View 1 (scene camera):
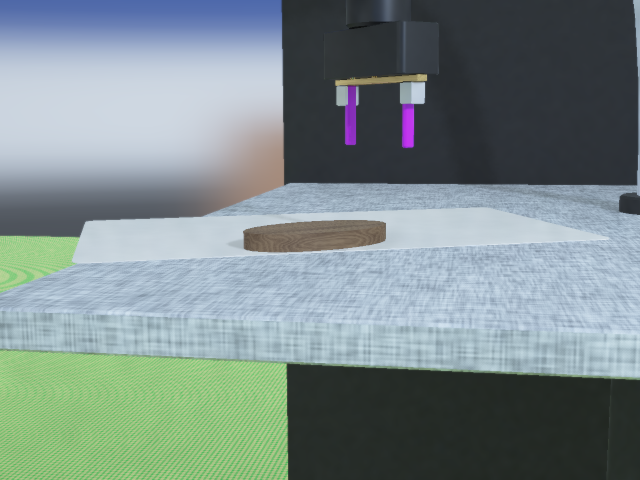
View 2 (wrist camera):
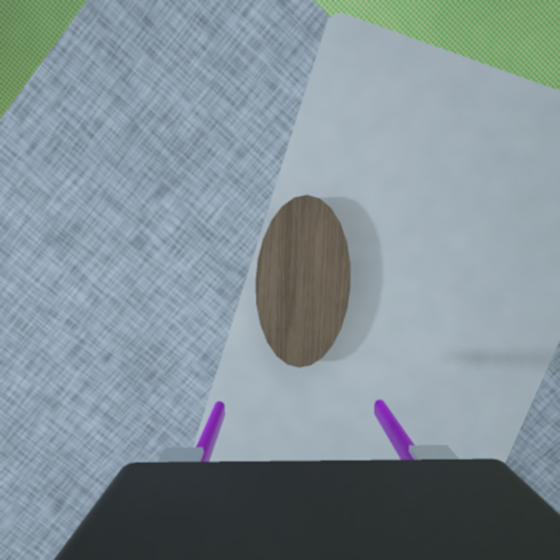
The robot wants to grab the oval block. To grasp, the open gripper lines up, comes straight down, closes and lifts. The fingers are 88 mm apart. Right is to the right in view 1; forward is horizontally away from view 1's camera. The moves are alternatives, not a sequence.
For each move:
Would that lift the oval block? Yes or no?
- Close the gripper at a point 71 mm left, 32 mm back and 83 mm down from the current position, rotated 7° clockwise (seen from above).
Yes
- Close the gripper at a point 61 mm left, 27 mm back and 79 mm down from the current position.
Yes
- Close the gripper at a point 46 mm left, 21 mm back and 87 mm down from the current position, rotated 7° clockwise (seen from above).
Yes
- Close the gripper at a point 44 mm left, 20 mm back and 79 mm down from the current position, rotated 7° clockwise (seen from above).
Yes
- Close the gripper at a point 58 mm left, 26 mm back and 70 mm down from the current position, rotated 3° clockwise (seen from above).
No
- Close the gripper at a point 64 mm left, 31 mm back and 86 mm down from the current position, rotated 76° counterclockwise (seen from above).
No
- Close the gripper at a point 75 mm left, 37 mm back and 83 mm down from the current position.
Yes
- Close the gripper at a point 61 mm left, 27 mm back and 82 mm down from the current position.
Yes
